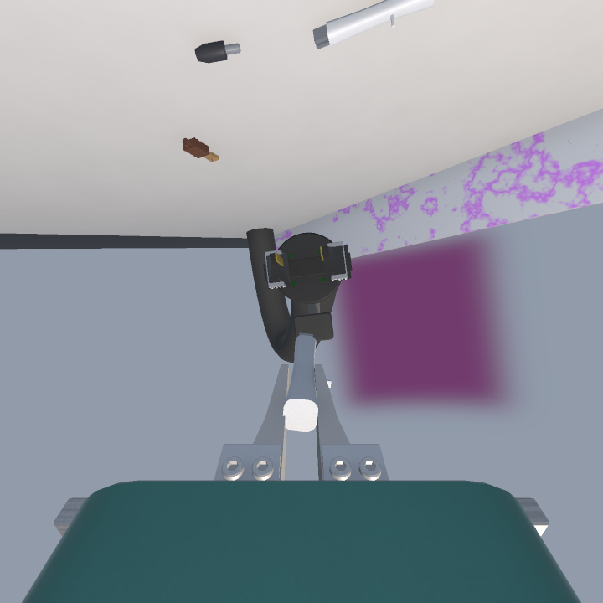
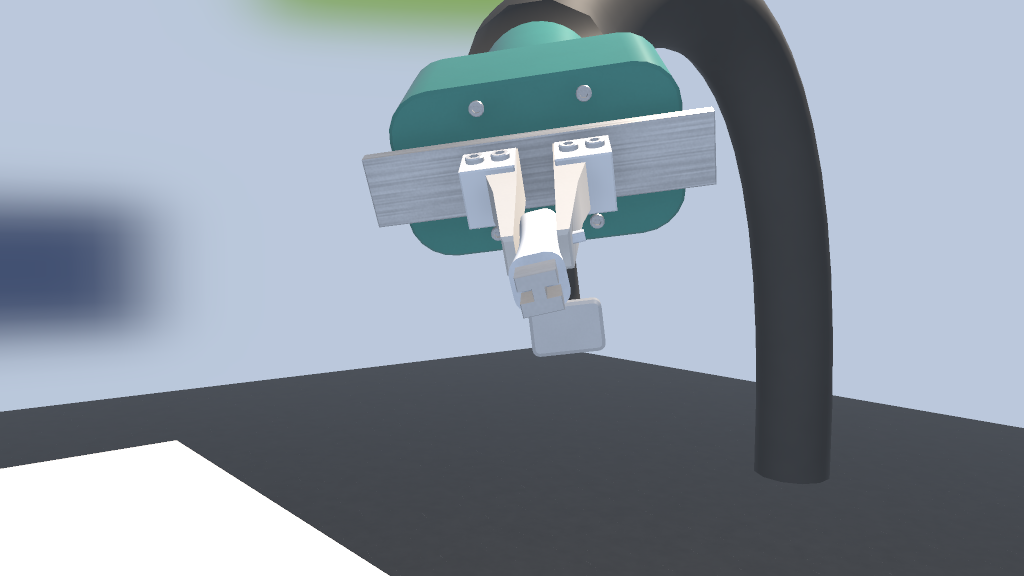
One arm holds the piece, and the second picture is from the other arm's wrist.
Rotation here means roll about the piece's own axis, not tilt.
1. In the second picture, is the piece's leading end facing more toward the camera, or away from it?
Toward
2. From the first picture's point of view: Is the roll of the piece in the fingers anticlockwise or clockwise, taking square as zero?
Clockwise
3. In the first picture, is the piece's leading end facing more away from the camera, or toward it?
Away
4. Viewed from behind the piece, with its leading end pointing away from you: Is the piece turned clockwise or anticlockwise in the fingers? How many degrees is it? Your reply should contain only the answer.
Clockwise, 6°
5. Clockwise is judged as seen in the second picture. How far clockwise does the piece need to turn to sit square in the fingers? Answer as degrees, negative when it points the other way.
6
